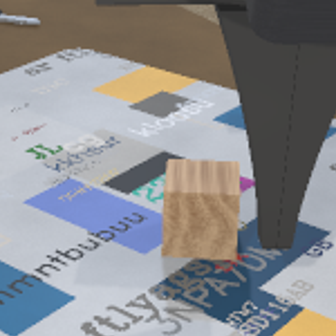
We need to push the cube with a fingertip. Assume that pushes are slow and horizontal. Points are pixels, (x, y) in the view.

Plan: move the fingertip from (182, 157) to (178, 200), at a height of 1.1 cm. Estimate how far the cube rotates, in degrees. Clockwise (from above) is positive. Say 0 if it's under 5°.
-11
